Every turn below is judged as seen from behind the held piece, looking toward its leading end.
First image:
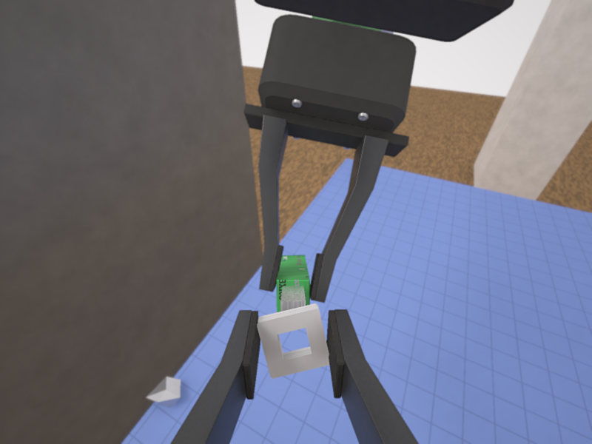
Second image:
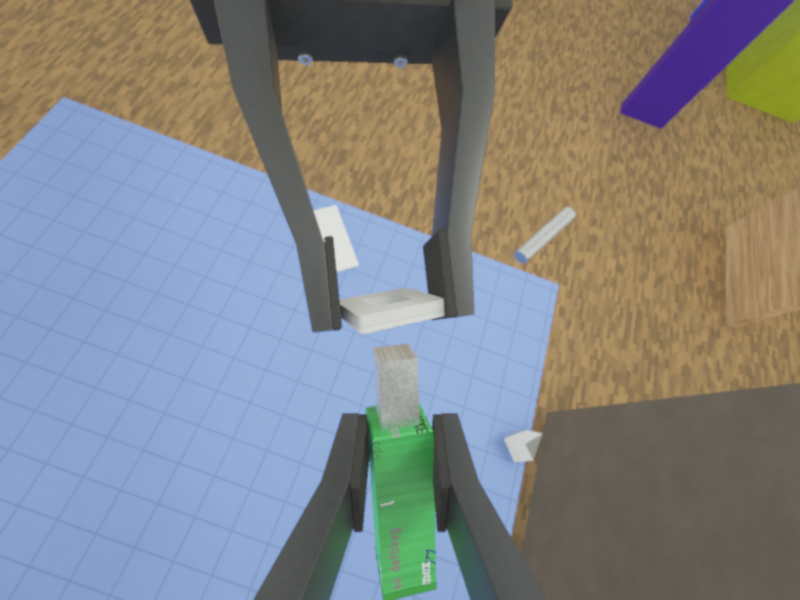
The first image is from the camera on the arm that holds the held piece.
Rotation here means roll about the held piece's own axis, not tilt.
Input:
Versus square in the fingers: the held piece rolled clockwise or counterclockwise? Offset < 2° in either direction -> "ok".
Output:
counterclockwise
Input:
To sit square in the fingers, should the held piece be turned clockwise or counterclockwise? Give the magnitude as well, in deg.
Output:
12° clockwise
